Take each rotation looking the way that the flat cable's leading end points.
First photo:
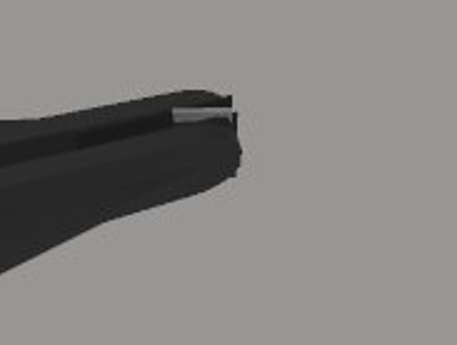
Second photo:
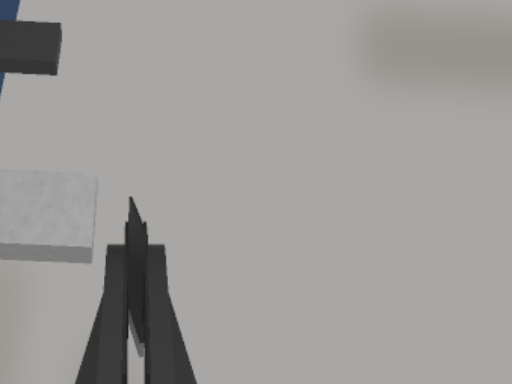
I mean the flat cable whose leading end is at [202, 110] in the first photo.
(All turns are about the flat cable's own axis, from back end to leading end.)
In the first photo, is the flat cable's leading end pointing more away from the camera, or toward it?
toward
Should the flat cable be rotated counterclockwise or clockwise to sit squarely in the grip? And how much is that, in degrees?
clockwise, 16.8°
